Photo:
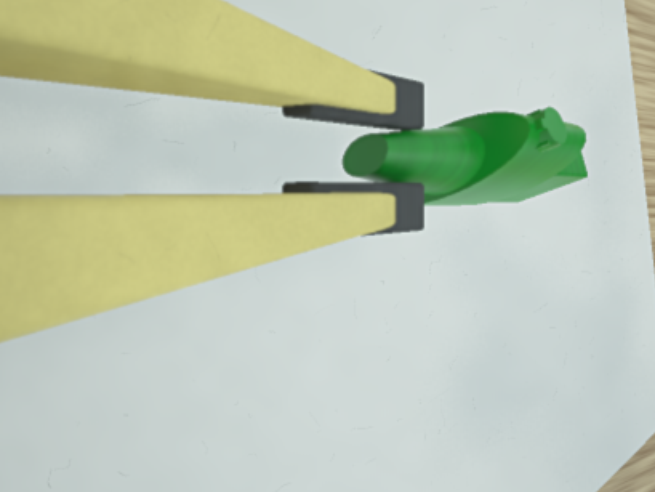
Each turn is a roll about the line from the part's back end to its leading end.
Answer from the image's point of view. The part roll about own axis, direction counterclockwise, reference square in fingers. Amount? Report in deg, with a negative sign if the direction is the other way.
17.5

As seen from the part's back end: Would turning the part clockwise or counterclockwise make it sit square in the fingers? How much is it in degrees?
17.5° clockwise

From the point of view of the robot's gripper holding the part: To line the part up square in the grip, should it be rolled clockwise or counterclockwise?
clockwise
